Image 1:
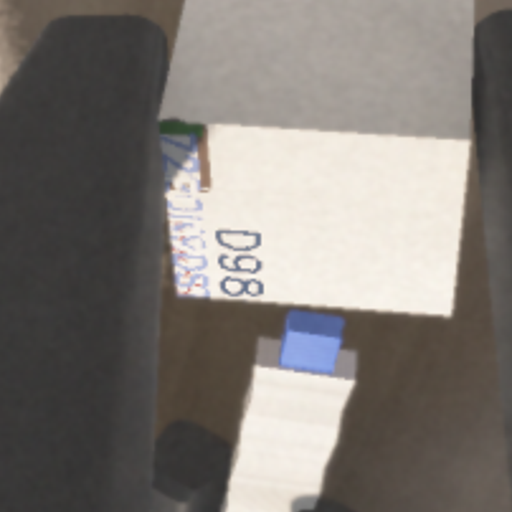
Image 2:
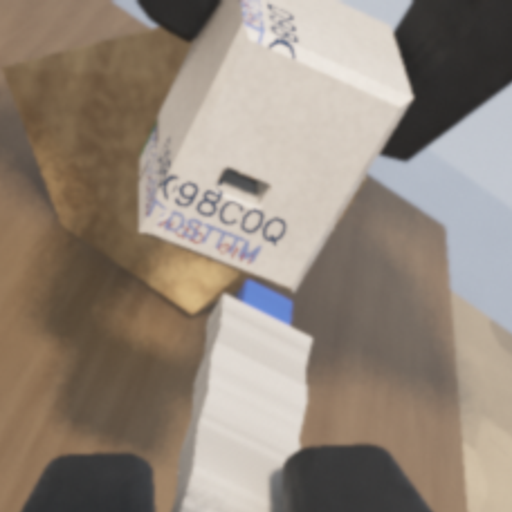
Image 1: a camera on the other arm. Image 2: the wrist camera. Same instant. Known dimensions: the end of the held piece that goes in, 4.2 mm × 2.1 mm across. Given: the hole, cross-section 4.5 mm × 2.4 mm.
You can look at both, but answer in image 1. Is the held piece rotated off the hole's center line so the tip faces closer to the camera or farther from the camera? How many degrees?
0 degrees
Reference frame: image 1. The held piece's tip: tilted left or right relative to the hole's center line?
right
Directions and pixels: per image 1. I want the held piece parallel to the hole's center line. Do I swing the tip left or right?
left
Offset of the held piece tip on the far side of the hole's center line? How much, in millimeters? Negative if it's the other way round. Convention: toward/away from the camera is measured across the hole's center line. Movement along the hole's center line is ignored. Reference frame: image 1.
-1
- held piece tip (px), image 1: (315, 324)
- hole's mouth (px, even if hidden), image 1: (307, 148)
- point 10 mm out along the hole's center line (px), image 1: (308, 243)
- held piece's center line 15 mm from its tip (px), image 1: (287, 429)
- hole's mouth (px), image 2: (242, 188)
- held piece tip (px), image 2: (264, 299)
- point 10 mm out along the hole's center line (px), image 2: (247, 247)
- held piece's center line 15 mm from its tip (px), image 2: (248, 403)
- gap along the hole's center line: 19 mm
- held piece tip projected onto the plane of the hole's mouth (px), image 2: (251, 184)
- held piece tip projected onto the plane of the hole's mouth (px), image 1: (315, 157)
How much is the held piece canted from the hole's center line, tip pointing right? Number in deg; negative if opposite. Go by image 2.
7
